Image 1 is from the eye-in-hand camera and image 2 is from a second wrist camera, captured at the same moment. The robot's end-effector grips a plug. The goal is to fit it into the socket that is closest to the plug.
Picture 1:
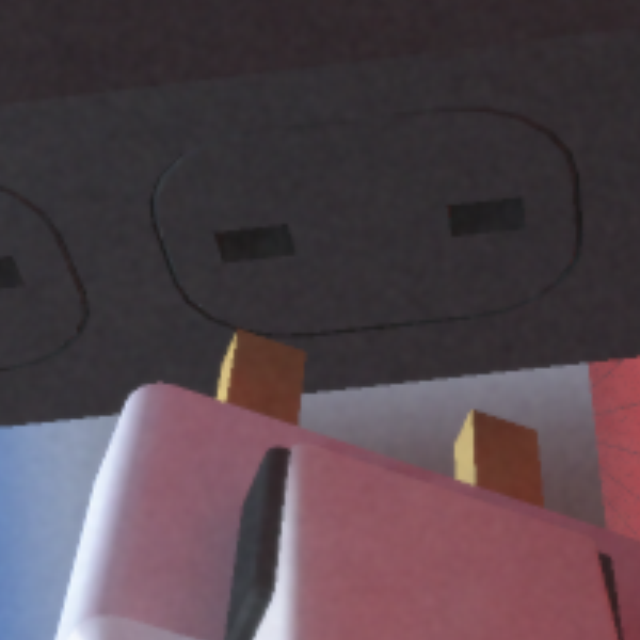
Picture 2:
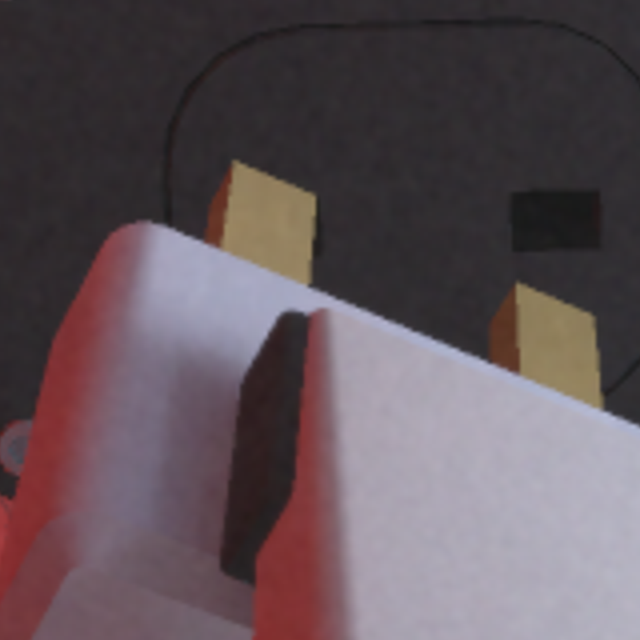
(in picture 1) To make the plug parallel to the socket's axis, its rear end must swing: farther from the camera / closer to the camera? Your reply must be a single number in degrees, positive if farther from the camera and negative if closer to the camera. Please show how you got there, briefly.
If it were straight, the plug would be seen about 56° from end-on
It's seen about 33° from end-on
Its rear end leans 56 - 33 = 23° closer to the camera, so its tip points farther from the camera
Answer: 23

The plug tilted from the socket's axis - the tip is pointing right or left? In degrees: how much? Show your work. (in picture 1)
Tip at [381, 395]
10 mm back along its center line: [379, 459]
If it were straight, that would be at [386, 492]
The difference has a component of 5.5 px left
At about 11.78 px/mm, that's 5.5 / 11.78 = 0.5 mm
Its rear end leans asin(0.5 / 10) = 3° that way, so its tip points right
Answer: Right, 3 degrees

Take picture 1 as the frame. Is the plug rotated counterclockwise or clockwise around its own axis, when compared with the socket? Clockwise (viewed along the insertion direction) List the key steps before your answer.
Across its tip, its midline runs from [230, 344] to [527, 444]
Matched to the socket, that would run from [224, 411] to [540, 378]
So it's rolled about 29° clockwise
Answer: Clockwise

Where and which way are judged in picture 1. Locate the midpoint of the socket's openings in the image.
[370, 230]

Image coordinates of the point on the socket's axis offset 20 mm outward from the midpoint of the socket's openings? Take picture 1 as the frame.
[379, 408]

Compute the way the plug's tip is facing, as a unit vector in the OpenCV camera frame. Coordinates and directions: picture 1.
[0.00, -0.51, 0.86]

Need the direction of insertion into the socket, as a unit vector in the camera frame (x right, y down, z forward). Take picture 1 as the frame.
[-0.05, -0.81, 0.58]

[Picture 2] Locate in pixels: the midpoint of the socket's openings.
[415, 224]

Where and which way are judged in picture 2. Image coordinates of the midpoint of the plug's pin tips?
[404, 257]

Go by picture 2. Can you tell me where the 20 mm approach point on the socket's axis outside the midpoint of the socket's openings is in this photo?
[406, 263]

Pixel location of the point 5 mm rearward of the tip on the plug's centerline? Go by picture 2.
[403, 296]

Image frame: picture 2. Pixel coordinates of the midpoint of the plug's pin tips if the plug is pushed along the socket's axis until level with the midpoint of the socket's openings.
[413, 221]

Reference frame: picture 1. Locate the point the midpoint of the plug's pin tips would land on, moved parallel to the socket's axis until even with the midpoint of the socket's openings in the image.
[372, 231]

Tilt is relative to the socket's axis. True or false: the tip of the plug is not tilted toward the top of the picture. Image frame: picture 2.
False

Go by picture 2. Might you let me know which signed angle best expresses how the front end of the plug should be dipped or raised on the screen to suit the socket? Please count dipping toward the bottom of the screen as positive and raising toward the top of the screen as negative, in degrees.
+24°
